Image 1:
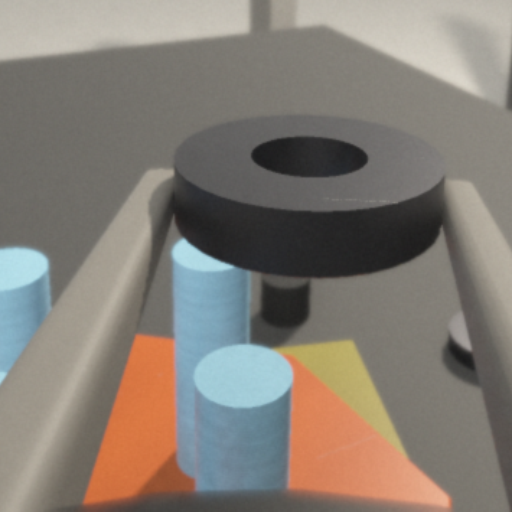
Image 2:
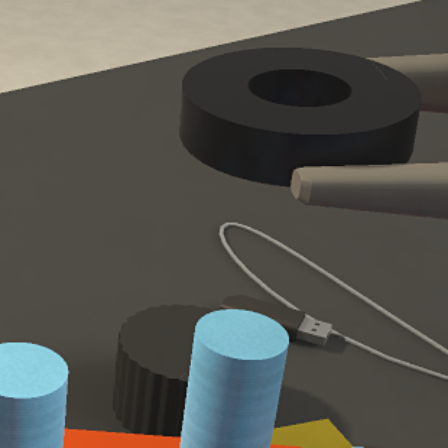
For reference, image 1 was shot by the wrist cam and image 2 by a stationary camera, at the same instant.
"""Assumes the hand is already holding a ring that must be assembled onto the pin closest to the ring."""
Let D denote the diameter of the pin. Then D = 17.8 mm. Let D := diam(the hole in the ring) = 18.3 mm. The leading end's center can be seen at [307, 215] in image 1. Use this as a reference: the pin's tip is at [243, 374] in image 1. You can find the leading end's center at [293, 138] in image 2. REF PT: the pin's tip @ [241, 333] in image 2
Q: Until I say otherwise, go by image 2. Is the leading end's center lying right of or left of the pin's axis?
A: Right
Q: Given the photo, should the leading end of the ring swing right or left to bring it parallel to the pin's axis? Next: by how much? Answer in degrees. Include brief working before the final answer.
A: Leading end at [293, 138]
10 mm back along its center line: [299, 87]
If it were straight, that would be at [302, 87]
The difference has a component of 2.7 px left
At about 5.69 px/mm, that's 2.7 / 5.69 = 0.5 mm
Its upper end leans asin(0.5 / 10) = 3° that way, so its leading end points right
Answer: Left, 3°
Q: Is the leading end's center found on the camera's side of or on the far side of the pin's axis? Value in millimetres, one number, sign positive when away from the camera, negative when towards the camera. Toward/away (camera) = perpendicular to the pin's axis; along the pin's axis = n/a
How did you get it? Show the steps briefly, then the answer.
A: Image 2: leading end at [293, 138], pin at [241, 333]
Image 1: leading end at [307, 215], pin at [243, 374]
Let g be the gap along the axis, d the offset away from image 2's camera, and s the offset to the right in image 2
s ≈ 3.7 mm
In image 2 it looks 37.2 mm out along the axis: 0.85 g + 0.53 d = 37.2
In image 1 it looks 9.9 mm across the axis (right is positive): 0.92 d - 0.39 s = 9.9
Solving: g = 36.1 mm, d = 12.3 mm
Answer: +12.3
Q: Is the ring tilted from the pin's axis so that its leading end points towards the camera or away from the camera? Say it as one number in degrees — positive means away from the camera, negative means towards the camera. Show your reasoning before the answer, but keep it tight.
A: Leading end at [293, 138]
10 mm back along its center line: [299, 87]
If it were straight, that would be at [302, 87]
The difference has a component of 0.3 px towards the camera
At about 1.95 px/mm, that's 0.3 / 1.95 = 0.2 mm
Its upper end leans asin(0.2 / 10) = 1° that way, so its leading end points away from the camera
Answer: +1
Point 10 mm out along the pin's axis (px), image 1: [244, 326]
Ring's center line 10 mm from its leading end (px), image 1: [309, 156]
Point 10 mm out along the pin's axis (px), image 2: [248, 289]
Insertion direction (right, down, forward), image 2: [-0.02, 0.87, 0.49]
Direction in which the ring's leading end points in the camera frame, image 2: [0.03, 0.87, 0.50]
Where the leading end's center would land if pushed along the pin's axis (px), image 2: [266, 304]
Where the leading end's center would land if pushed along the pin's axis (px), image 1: [300, 404]
